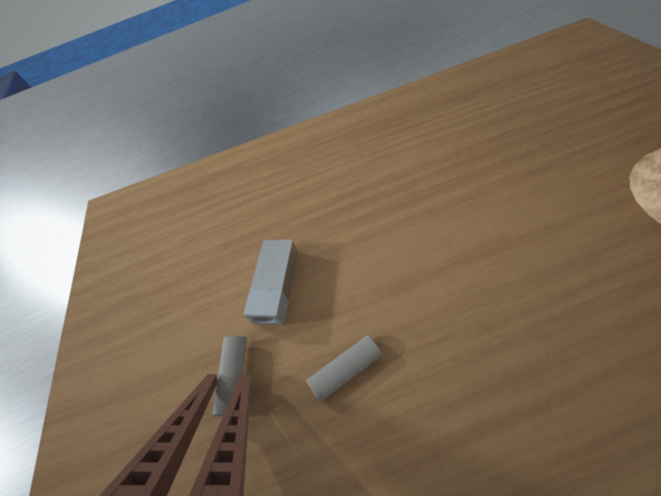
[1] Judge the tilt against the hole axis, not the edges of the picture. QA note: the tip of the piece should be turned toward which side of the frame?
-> Right
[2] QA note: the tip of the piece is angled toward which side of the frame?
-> Left
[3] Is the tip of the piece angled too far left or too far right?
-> Too far left
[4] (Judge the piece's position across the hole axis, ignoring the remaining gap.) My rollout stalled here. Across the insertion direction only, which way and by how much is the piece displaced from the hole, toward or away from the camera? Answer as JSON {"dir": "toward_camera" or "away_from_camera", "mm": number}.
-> {"dir": "away_from_camera", "mm": 5}
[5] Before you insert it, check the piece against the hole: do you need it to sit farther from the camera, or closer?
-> Closer
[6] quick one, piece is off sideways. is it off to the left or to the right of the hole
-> to the left
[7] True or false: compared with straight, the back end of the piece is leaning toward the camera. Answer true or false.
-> true
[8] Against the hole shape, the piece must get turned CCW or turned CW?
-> CCW
